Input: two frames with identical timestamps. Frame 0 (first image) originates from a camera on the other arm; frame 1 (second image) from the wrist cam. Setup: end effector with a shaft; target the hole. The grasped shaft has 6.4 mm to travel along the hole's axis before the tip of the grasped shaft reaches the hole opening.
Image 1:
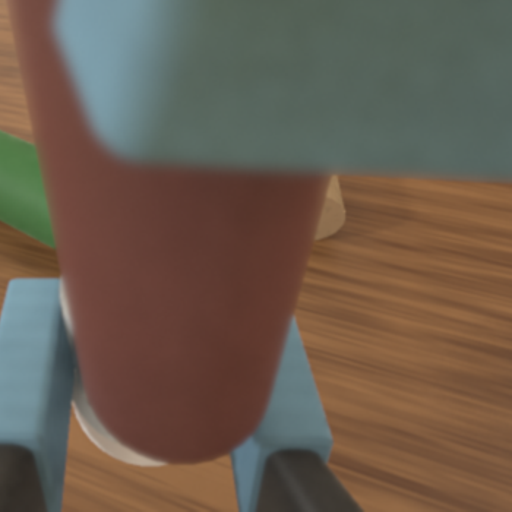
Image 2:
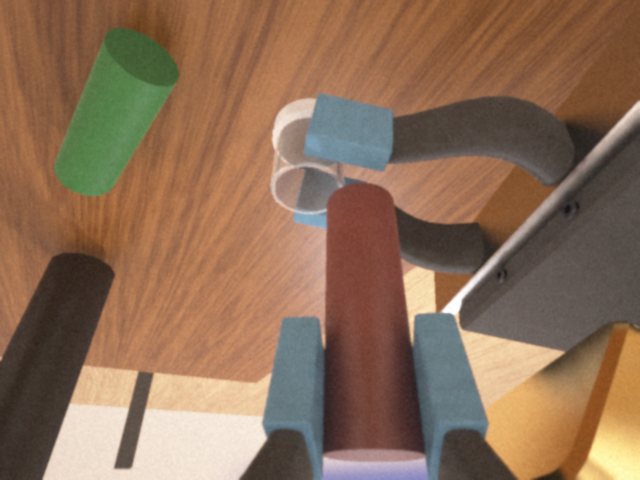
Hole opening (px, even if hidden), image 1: (142,281)
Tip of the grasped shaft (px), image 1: (174,364)
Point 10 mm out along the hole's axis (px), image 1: (139,230)
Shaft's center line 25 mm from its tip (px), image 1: (179,189)
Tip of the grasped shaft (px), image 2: (360,206)
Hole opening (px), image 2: (307,191)
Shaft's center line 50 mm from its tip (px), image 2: (370,390)
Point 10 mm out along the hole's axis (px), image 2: (305,217)
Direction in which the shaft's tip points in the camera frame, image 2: [0.02, -0.80, 0.59]
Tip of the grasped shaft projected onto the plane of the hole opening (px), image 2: (359,190)
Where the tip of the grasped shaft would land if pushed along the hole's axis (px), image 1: (174,393)
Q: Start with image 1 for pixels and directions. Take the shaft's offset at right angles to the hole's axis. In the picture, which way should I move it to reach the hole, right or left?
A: left
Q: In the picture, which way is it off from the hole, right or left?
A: right
